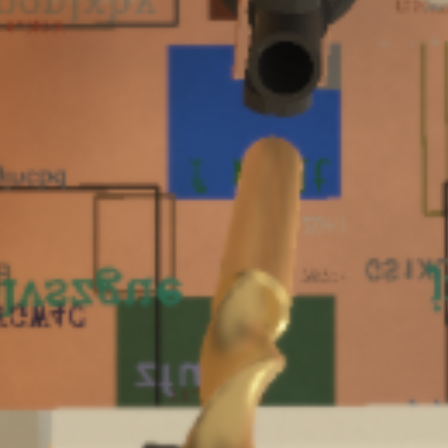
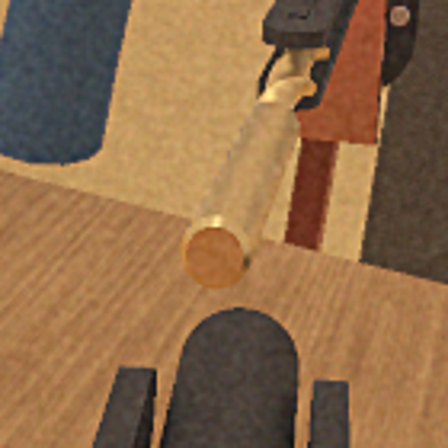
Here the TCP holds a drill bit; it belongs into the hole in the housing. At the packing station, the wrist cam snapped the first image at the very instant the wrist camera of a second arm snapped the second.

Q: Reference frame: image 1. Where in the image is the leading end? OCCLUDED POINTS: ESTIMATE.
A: x=272, y=164
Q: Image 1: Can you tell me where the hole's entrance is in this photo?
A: x=285, y=68
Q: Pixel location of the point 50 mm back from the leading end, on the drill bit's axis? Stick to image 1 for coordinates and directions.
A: x=239, y=379
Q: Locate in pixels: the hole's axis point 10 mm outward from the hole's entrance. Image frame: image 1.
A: x=283, y=97
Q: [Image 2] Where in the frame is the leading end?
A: x=214, y=255
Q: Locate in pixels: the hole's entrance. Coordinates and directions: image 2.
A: x=239, y=367
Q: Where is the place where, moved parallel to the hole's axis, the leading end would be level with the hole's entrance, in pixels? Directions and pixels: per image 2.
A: x=188, y=371
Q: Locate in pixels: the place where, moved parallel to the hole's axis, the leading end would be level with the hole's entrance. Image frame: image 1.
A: x=278, y=97
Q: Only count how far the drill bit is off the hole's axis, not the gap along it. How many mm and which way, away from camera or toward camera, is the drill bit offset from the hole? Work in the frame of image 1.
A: 4.3 mm away from the camera.
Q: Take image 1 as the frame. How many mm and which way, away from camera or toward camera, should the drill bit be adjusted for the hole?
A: 4.3 mm toward the camera.
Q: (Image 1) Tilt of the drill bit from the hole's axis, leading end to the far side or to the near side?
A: far side
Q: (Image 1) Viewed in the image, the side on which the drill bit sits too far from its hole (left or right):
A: Left
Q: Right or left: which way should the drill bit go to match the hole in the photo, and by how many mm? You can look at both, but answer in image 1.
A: Right, 0.7 mm
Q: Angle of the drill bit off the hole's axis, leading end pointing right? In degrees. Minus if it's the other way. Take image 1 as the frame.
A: 1
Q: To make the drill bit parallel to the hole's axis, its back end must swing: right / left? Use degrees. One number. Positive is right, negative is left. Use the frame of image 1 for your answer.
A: 1
